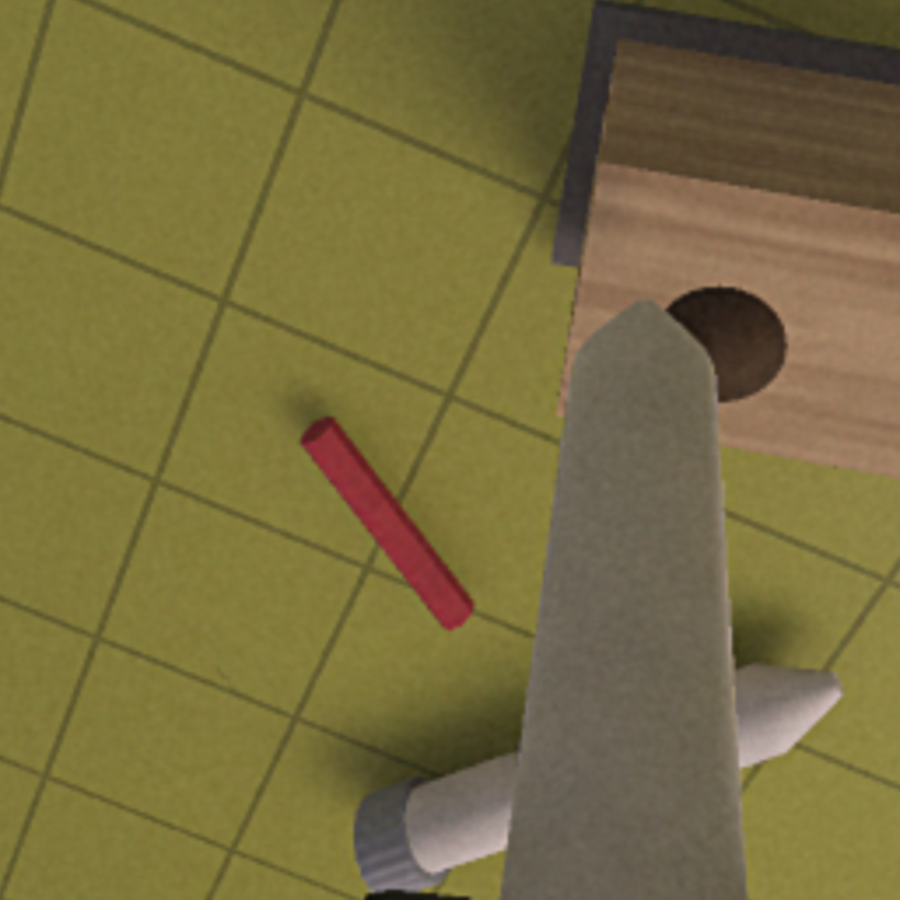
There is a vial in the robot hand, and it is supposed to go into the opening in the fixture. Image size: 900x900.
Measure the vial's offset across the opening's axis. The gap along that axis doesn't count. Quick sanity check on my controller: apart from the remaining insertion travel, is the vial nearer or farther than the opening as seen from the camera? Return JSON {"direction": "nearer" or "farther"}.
{"direction": "nearer"}
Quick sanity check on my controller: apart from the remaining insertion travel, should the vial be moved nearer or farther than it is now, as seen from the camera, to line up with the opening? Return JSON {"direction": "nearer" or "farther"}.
{"direction": "farther"}
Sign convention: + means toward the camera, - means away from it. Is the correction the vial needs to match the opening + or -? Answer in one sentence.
The correction is -.
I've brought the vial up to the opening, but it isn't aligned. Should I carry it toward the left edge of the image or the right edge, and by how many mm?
The right edge, 8.5 mm
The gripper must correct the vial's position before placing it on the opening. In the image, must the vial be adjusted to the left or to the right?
To the right
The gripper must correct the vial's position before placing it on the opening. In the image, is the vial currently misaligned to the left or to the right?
To the left
